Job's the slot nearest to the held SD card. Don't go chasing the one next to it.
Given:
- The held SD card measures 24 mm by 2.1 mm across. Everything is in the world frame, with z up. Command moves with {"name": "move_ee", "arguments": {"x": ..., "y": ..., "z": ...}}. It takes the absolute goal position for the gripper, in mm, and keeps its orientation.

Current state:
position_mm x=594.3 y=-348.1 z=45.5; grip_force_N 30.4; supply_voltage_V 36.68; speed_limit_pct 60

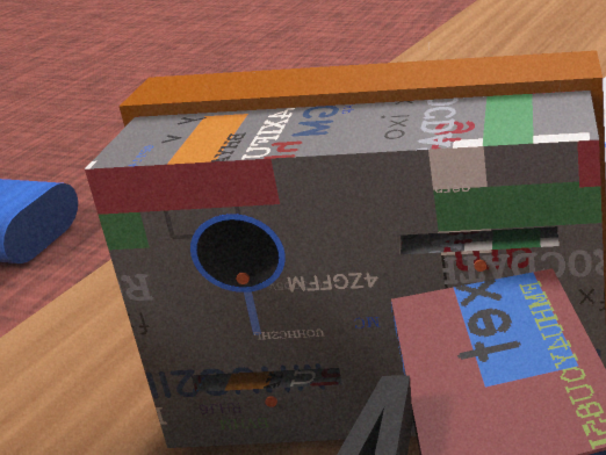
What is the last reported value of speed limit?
60%
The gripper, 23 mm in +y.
{"name": "move_ee", "arguments": {"x": 594.3, "y": -325.1, "z": 45.5}}
